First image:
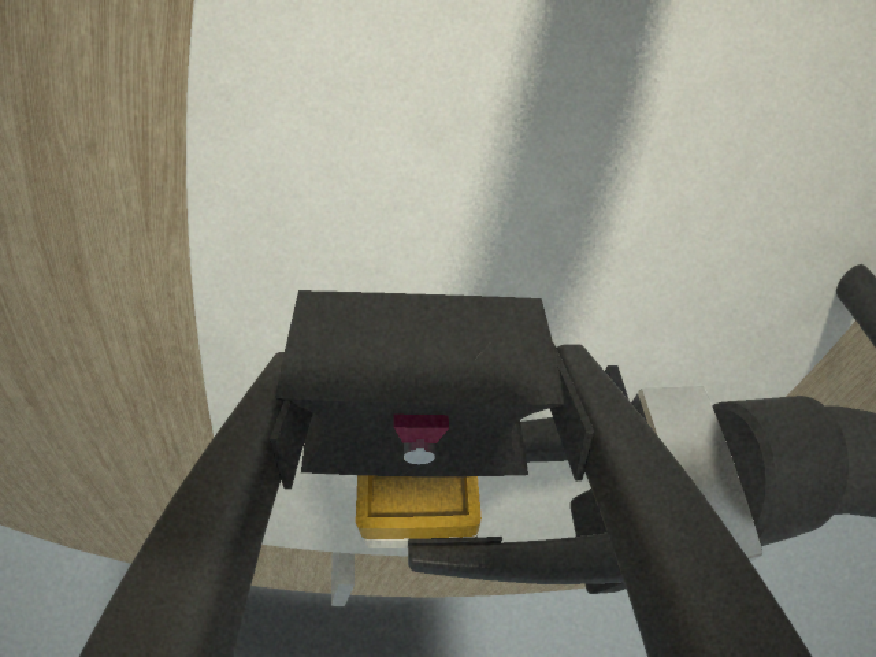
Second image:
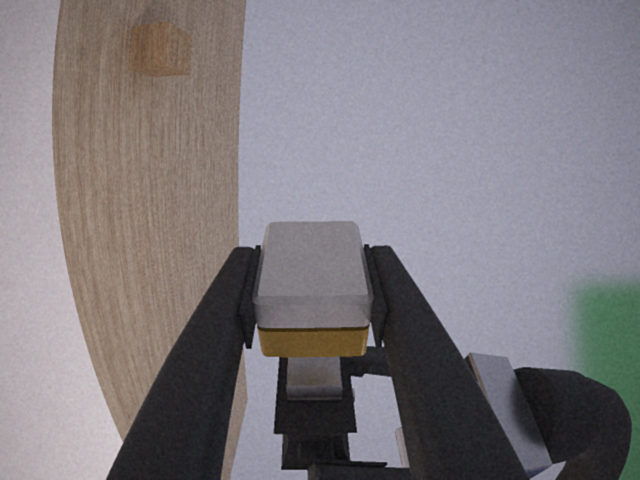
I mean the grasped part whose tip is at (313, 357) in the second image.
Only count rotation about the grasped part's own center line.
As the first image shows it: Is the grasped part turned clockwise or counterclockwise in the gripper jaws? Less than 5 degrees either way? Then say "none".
none
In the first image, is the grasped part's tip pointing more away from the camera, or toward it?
Away
